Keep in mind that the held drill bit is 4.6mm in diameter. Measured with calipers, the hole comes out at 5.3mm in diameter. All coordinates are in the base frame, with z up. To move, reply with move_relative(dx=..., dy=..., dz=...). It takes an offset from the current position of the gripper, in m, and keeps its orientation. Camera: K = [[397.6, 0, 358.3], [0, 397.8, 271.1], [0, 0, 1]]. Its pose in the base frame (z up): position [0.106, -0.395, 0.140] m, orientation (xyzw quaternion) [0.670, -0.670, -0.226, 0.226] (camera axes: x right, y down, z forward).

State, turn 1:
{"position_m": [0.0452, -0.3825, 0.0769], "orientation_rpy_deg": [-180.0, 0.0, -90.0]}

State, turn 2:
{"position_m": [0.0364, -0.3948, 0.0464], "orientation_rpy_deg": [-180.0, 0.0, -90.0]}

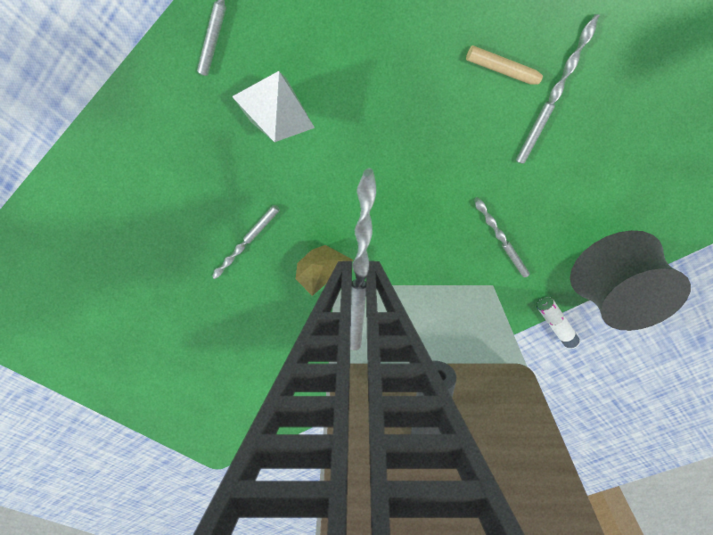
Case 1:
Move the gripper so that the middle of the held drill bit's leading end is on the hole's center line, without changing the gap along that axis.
move_relative(dx=0.0000, dy=-0.0277, dz=0.0054)
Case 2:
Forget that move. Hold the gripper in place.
move_relative(dx=0.0000, dy=0.0000, dz=0.0000)
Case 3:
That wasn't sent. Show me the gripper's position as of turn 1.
[0.0452, -0.3825, 0.0769]
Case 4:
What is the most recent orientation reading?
[-180.0, 0.0, -90.0]
